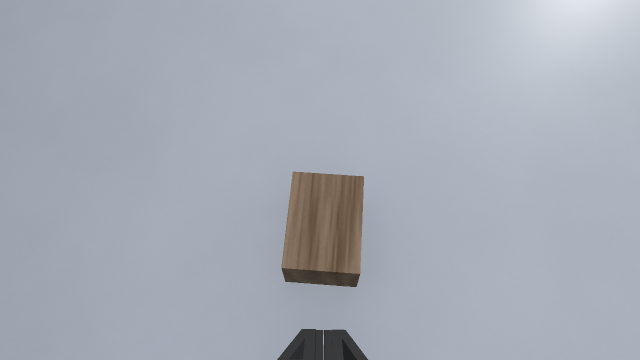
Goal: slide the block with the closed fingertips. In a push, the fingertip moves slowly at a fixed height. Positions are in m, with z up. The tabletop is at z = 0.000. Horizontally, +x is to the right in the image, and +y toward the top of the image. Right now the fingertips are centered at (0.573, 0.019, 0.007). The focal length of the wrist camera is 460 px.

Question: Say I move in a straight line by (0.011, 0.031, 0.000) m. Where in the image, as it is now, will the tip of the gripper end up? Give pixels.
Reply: (355, 247)

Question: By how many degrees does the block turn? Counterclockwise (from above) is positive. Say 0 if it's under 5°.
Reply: 20

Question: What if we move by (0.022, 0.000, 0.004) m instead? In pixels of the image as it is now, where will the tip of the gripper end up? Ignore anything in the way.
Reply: (395, 341)

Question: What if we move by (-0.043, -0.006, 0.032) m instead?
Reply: (153, 350)

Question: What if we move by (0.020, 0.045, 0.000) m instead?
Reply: (378, 210)

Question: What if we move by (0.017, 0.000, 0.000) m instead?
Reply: (377, 342)

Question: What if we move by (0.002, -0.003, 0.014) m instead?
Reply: (329, 349)
